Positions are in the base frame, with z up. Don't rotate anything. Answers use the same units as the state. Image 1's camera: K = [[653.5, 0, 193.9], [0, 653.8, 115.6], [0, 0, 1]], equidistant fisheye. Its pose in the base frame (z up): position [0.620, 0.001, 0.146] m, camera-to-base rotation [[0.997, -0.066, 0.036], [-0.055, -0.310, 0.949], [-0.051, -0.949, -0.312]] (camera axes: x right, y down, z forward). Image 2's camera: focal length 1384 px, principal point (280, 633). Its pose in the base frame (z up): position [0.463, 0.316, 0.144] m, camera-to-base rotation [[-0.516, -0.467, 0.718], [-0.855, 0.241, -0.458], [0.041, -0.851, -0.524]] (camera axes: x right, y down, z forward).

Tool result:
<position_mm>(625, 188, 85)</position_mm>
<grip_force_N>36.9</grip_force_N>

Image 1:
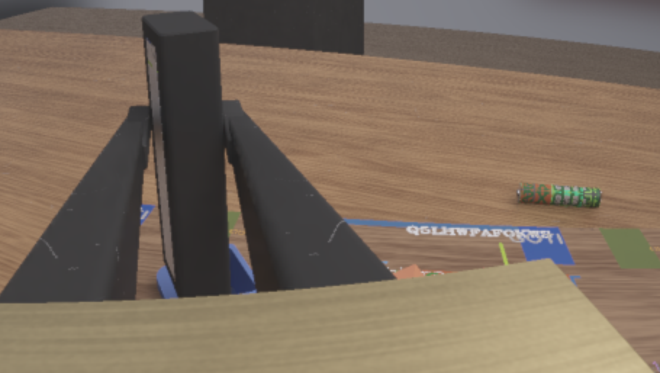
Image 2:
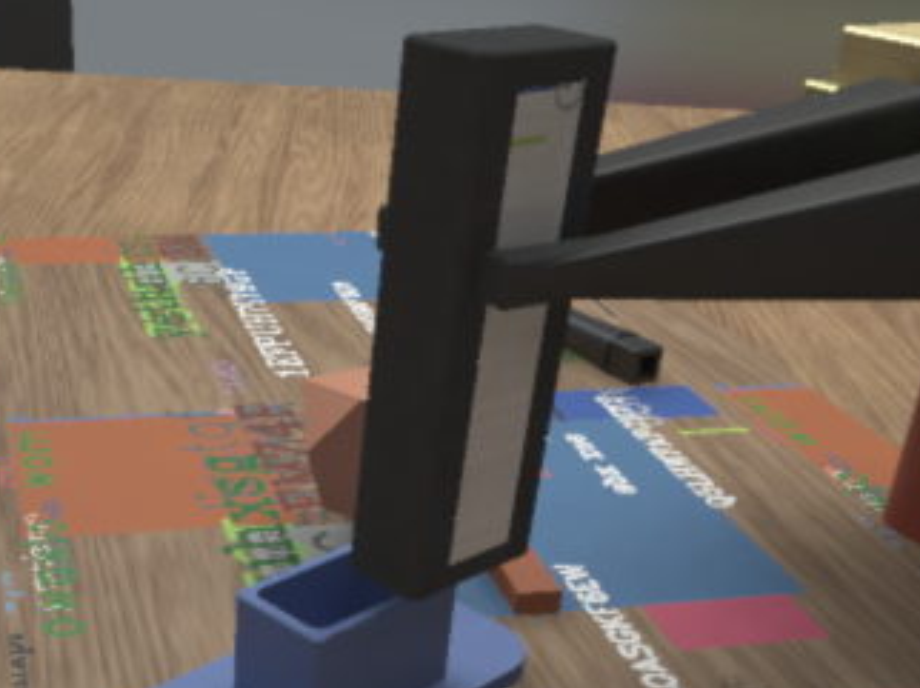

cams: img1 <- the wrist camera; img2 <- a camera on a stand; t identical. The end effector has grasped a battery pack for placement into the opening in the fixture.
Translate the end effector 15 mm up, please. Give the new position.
(625, 188, 100)
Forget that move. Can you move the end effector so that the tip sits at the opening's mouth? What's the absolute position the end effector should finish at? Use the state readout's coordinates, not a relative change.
(634, 200, 79)
